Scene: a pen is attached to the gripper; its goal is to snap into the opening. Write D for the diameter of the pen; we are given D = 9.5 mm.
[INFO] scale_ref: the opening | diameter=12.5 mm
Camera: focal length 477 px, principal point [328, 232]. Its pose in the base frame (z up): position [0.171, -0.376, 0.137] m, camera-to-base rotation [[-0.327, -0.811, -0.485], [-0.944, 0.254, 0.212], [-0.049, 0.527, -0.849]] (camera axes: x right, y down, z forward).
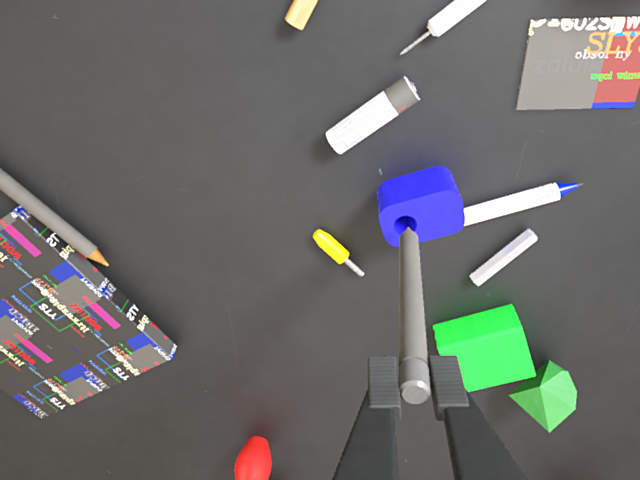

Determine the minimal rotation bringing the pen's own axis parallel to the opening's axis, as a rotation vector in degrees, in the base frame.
[3, -7, 0]
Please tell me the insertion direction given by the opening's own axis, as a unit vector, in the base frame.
[0.00, 0.00, -1.00]
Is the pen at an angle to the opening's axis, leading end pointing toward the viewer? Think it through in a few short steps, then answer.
Leading end at [408, 228]
50 mm back along its center line: [410, 277]
If it were straight, that would be at [419, 288]
The difference has a component of 11.0 px toward the viewer
At about 1.85 px/mm, that's 11.0 / 1.85 = 5.9 mm
Its back end leans asin(5.9 / 50) = 7° that way, so its leading end points away from the viewer
=> no
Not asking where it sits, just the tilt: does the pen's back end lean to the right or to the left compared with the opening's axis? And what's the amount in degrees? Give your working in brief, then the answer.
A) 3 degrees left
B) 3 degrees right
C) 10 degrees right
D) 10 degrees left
Leading end at [408, 228]
50 mm back along its center line: [410, 277]
If it were straight, that would be at [419, 288]
The difference has a component of 7.0 px to the left
At about 2.36 px/mm, that's 7.0 / 2.36 = 3.0 mm
Its back end leans asin(3.0 / 50) = 3° that way, so its leading end points to the right
=> A
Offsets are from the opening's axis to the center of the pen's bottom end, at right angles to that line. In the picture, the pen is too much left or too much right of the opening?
Too much right
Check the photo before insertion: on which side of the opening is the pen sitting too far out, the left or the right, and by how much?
The right, 1.3 mm
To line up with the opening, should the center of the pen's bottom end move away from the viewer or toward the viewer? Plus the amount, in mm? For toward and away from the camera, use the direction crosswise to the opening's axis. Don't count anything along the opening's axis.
away, 3.0 mm
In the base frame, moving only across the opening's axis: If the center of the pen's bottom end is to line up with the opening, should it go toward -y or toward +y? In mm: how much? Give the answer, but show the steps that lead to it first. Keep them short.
Move to the right ≈ -1.3 mm, along [-0.10, -0.99, 0.00]
Move away from the viewer ≈ 3.0 mm, along [-0.99, 0.10, 0.00]
y: -1.3 × -0.99 + 3.0 × 0.1 = 1.6 mm
=> +y, 1.6 mm
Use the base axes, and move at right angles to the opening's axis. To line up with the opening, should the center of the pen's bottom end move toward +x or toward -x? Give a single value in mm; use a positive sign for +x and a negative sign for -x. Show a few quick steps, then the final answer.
Move to the right ≈ -1.3 mm, along [-0.10, -0.99, 0.00]
Move away from the viewer ≈ 3.0 mm, along [-0.99, 0.10, 0.00]
x: -1.3 × -0.1 + 3.0 × -0.99 = -2.8 mm
=> -2.8
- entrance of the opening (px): [405, 225]
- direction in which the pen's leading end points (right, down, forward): [0.13, -0.43, 0.89]
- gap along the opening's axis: 7.8 mm
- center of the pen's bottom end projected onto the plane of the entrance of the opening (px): [406, 220]
